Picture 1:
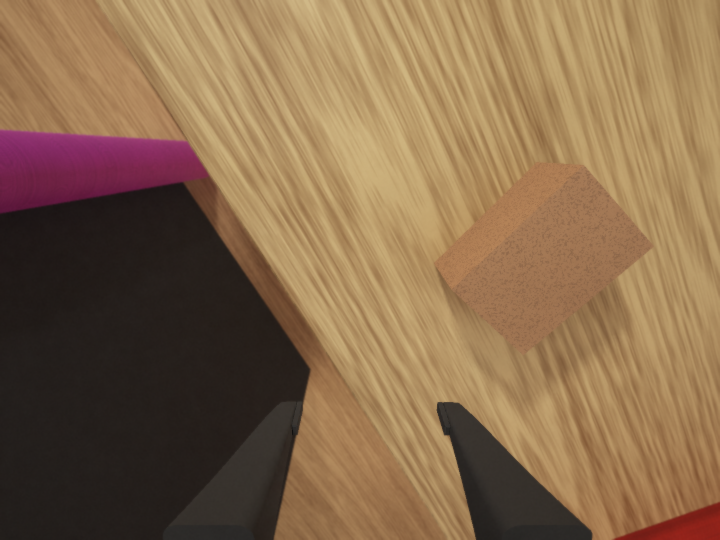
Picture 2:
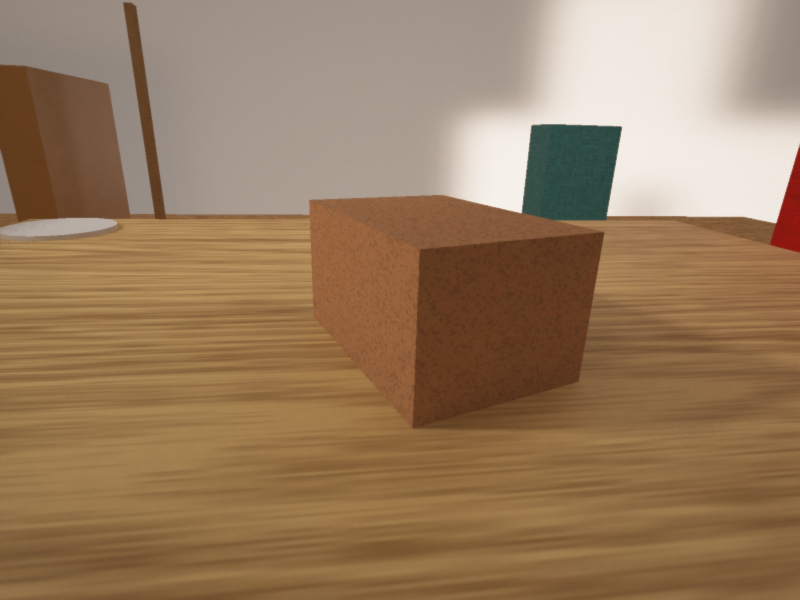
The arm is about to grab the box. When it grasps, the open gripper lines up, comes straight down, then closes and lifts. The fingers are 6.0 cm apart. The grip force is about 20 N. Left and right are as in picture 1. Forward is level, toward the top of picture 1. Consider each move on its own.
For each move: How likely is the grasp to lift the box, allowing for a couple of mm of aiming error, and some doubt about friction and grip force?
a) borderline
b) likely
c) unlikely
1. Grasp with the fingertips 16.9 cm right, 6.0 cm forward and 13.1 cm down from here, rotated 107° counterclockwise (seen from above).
c
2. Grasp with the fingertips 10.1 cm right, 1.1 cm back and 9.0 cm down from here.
c
